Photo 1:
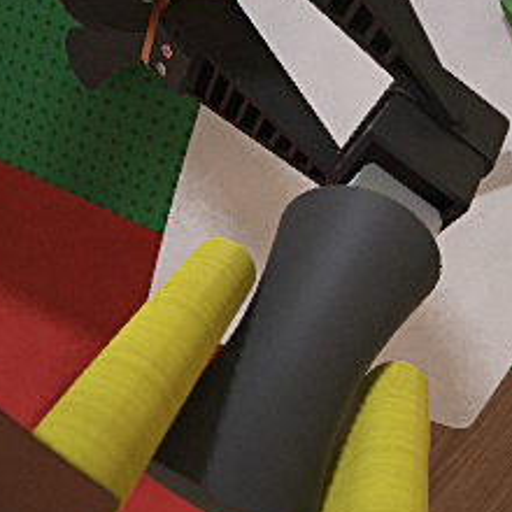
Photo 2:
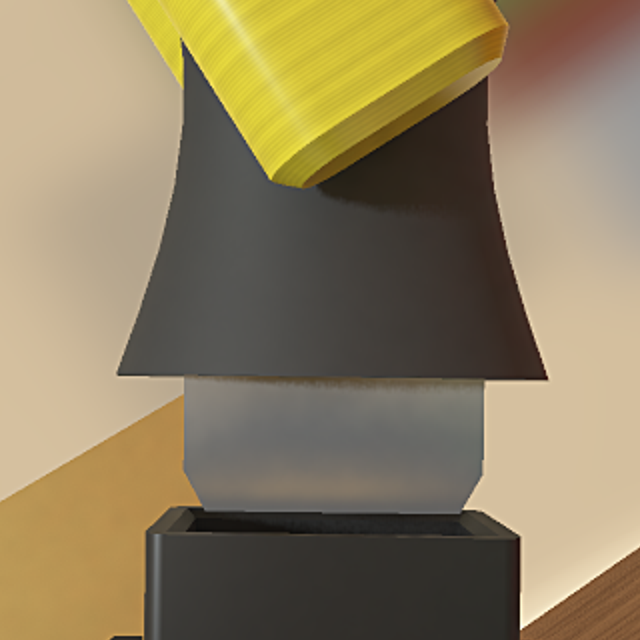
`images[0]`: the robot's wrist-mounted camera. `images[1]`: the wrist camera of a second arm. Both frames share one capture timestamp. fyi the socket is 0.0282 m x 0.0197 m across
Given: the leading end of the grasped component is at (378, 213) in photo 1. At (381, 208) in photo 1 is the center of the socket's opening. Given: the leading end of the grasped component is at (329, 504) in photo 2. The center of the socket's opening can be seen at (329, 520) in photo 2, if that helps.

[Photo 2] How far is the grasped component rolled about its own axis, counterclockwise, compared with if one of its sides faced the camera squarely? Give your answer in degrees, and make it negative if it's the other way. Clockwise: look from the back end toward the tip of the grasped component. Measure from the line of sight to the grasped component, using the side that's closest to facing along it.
2
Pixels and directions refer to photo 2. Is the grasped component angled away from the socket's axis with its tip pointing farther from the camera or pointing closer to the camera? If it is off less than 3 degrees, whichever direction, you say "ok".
ok
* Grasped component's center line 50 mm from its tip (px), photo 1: (263, 414)
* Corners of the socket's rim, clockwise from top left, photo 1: (375, 146), (453, 205), (387, 259), (320, 210)
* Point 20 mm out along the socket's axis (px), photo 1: (342, 277)
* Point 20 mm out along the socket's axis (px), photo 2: (331, 319)
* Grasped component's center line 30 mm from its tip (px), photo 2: (333, 202)
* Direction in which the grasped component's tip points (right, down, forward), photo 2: [-0.01, 1.00, 0.01]
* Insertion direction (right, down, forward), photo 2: [-0.01, 1.00, 0.01]
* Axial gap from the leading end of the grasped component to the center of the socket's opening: 1.7 mm
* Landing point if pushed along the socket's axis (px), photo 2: (329, 520)
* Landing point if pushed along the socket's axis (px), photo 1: (381, 208)
